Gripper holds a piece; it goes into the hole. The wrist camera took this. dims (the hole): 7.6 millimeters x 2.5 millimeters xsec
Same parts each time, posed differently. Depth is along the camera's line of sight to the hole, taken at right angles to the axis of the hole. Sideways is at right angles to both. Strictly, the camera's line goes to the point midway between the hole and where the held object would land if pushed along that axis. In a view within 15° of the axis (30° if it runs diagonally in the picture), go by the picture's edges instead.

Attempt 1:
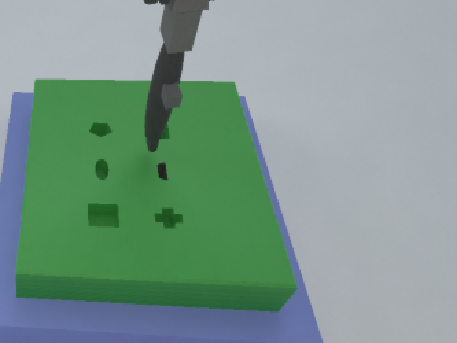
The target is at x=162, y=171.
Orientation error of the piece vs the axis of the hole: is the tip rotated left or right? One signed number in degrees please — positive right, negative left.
+0.6
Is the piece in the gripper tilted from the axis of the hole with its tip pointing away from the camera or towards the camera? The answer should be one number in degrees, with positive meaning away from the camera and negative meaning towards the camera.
+5.6
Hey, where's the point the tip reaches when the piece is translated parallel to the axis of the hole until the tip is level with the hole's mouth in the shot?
x=147, y=153

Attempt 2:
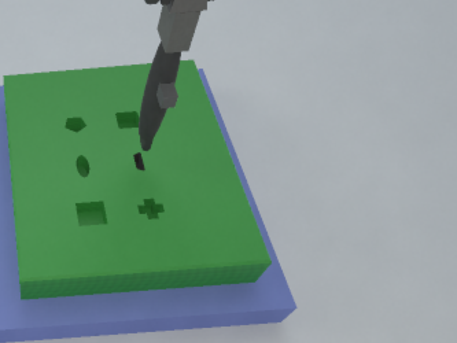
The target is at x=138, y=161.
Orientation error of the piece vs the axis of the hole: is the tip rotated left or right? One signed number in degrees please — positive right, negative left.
0.0
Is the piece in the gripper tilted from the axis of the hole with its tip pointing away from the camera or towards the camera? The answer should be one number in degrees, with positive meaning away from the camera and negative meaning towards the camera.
0.0
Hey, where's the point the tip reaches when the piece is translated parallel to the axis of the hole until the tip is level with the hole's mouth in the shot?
x=138, y=161

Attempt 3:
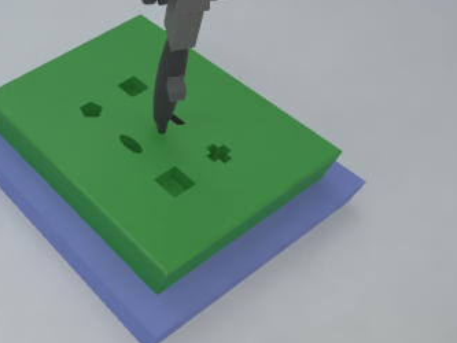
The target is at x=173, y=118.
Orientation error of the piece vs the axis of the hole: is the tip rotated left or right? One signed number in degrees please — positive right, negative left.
+2.9
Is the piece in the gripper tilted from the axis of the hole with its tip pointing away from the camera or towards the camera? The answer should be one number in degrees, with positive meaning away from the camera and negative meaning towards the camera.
+9.6
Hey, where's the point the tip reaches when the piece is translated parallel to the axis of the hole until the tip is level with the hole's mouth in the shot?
x=158, y=129

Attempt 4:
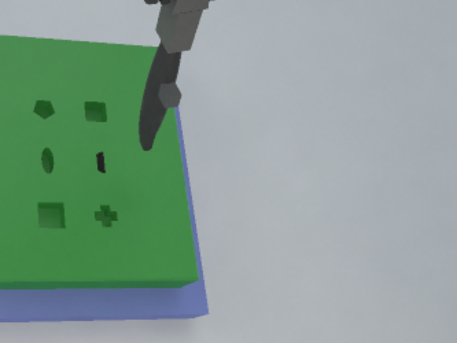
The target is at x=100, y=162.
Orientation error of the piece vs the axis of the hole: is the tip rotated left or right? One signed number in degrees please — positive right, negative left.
+18.7
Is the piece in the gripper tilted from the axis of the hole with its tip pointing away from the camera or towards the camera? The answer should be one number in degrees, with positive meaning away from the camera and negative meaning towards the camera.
-4.7
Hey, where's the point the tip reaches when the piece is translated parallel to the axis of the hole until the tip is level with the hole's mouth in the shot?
x=127, y=164

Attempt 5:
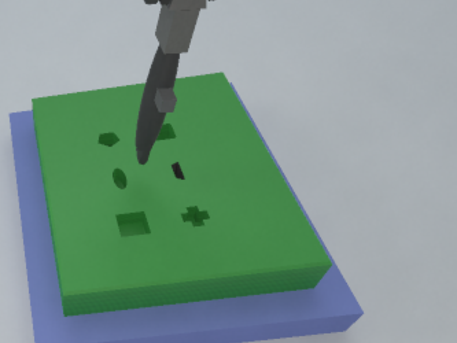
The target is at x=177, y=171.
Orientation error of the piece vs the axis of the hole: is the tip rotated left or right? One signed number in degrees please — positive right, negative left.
-4.5
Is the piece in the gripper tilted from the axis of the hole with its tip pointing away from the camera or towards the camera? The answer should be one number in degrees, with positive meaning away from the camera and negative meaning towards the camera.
-3.7
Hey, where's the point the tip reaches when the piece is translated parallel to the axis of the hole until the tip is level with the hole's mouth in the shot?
x=137, y=177

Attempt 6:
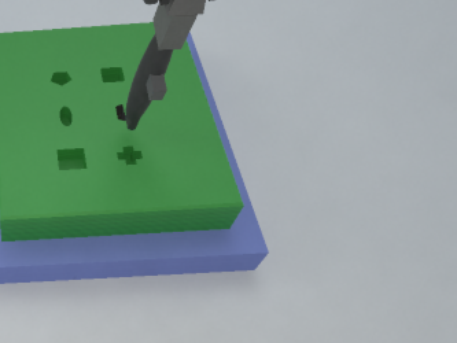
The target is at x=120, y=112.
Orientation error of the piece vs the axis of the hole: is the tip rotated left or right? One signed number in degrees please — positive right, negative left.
-6.6
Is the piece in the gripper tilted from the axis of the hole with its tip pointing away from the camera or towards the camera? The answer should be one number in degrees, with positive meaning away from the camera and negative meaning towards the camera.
+9.3
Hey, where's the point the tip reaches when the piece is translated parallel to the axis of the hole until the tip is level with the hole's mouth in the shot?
x=127, y=131

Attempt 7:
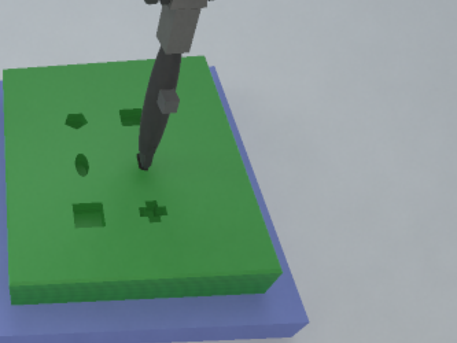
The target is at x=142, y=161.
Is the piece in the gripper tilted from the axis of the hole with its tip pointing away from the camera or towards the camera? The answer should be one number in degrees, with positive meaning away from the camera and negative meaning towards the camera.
-9.5
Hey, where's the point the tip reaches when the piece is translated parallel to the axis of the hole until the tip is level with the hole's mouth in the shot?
x=143, y=165

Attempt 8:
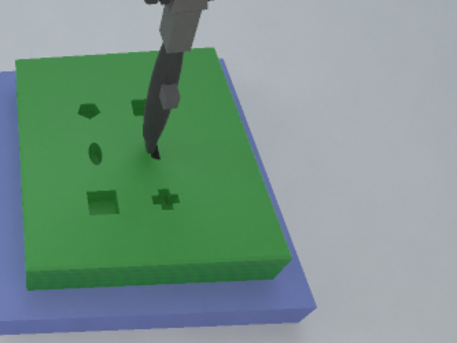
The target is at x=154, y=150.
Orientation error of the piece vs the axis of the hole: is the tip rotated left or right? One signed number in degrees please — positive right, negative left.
+1.8
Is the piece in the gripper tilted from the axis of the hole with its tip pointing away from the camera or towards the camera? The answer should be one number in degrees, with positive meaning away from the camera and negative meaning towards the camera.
-1.1
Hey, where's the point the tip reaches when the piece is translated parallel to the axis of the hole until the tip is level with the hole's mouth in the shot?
x=147, y=150
